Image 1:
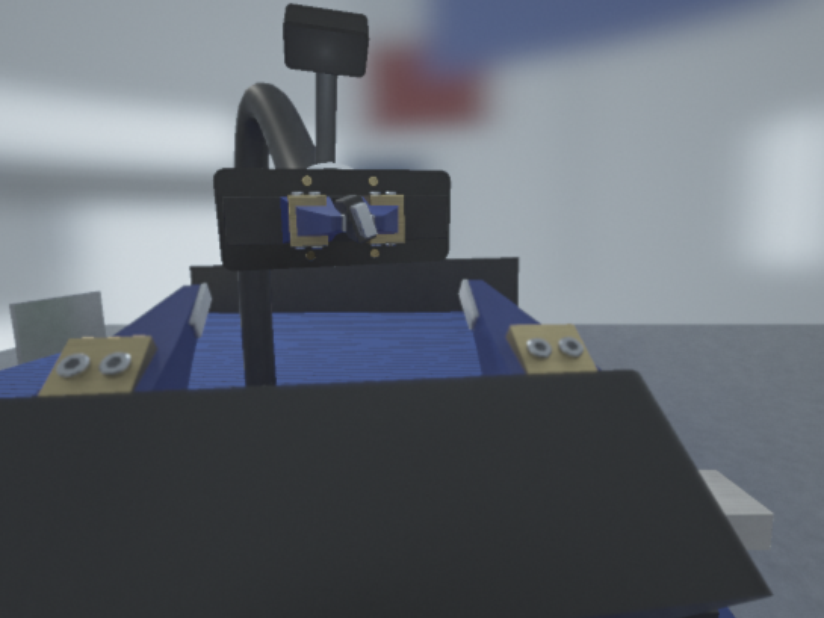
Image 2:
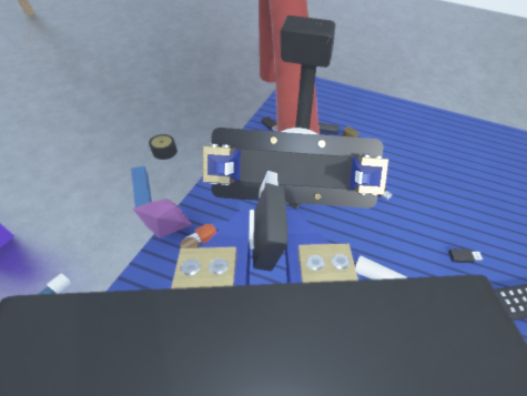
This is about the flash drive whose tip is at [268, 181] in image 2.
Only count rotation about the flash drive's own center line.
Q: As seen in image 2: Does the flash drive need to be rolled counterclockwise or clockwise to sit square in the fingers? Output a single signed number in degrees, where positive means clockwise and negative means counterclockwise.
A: -20

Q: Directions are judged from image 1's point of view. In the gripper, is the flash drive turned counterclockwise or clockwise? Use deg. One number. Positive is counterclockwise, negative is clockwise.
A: 20
